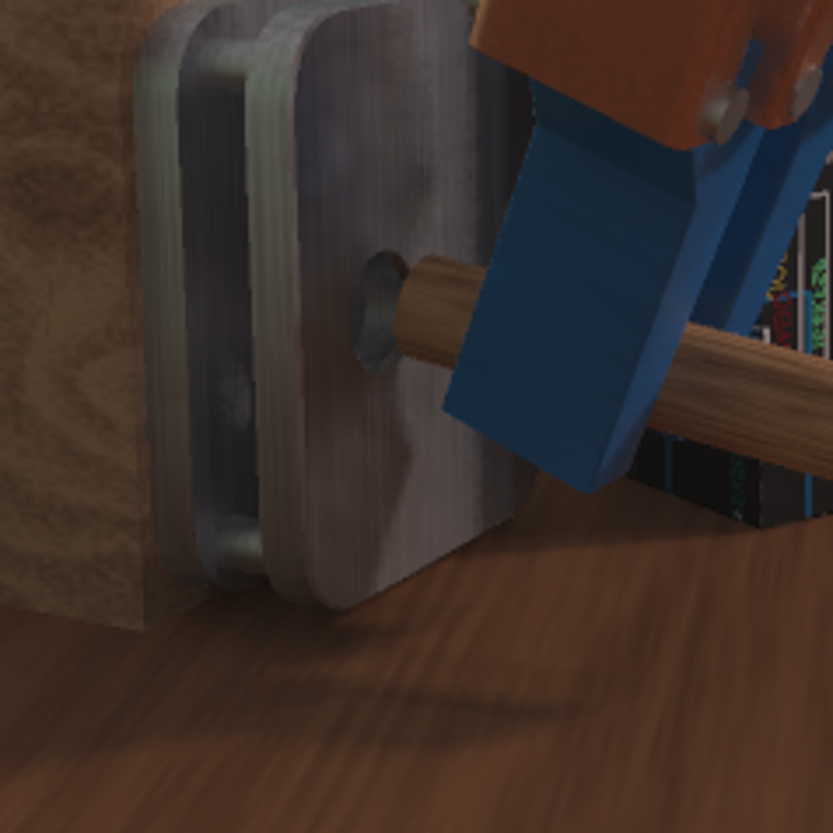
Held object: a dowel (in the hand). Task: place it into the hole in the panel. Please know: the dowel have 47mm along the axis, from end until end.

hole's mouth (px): [383, 312]
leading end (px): [421, 305]
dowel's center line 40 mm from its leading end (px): [823, 417]
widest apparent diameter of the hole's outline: 108 px
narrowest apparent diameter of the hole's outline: 56 px
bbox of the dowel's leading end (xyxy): [394, 254, 448, 357]
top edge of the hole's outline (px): [388, 258]
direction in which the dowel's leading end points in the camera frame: [-0.86, -0.22, 0.45]
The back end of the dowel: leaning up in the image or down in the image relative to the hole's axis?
down
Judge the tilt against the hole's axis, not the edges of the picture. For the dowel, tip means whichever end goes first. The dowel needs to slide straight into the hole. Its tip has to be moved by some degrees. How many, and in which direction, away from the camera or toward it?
3 degrees, away from the camera.
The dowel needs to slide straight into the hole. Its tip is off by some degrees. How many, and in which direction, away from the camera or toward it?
3 degrees, toward the camera.
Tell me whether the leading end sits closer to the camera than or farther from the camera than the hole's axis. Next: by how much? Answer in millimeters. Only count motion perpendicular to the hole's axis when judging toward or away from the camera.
farther, 1.9 mm
